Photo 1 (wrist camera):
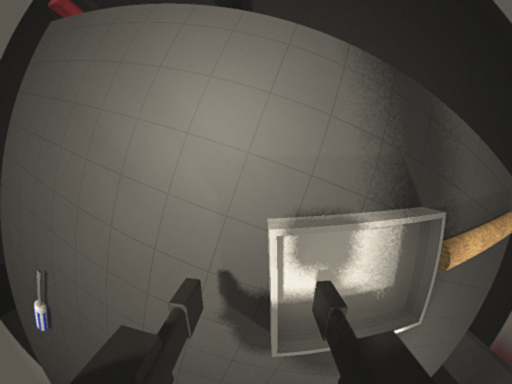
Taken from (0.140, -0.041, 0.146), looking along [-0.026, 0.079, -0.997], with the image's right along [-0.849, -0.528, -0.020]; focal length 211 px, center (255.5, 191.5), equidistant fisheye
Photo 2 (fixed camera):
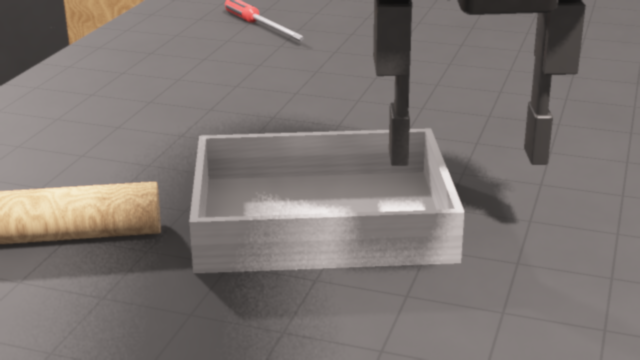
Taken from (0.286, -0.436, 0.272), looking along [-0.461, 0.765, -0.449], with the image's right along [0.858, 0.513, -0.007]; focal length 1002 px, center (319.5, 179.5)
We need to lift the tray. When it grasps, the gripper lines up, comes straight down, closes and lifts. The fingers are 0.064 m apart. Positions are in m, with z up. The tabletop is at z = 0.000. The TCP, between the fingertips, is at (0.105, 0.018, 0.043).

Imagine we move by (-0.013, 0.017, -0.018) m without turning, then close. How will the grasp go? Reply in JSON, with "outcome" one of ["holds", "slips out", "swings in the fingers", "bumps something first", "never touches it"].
{"outcome": "holds"}

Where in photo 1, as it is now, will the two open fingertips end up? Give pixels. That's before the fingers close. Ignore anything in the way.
(215, 306) and (307, 307)
